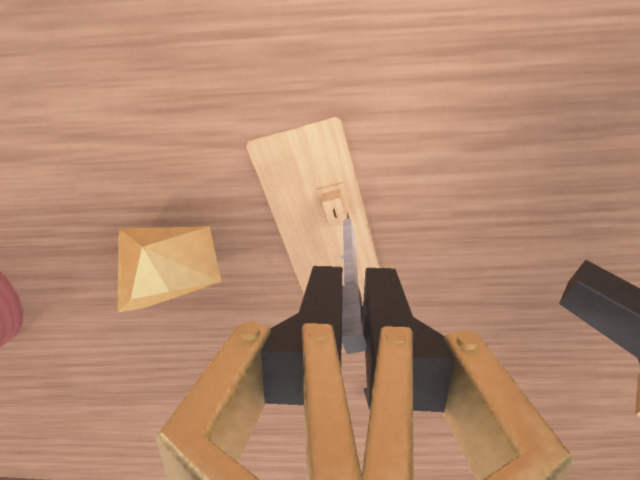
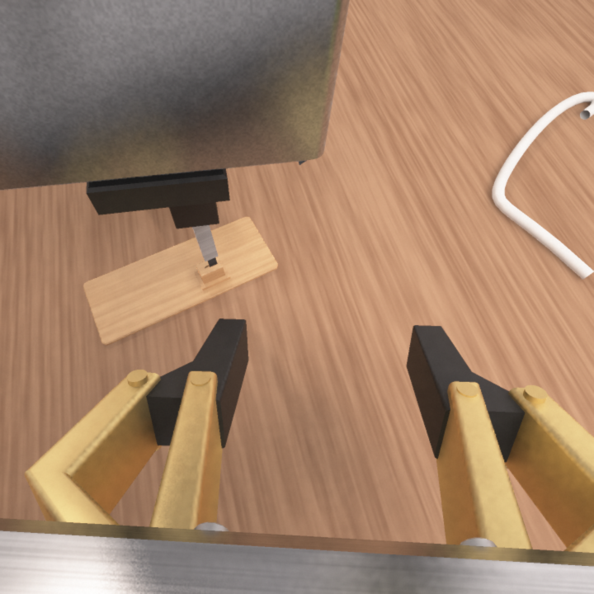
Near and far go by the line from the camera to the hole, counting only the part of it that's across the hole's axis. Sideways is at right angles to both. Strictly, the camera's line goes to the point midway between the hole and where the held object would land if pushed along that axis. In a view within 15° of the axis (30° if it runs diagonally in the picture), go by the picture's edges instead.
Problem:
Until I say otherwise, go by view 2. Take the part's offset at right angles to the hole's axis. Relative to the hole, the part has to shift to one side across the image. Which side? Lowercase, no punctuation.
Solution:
left
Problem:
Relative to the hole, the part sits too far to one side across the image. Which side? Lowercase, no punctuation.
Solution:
right
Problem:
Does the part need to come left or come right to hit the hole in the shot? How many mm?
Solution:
Left, 2 mm
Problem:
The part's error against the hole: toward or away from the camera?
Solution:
Toward
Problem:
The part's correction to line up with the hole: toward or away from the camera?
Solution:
Away
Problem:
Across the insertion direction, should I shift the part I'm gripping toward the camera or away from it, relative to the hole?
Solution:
I should shift it away from the camera.
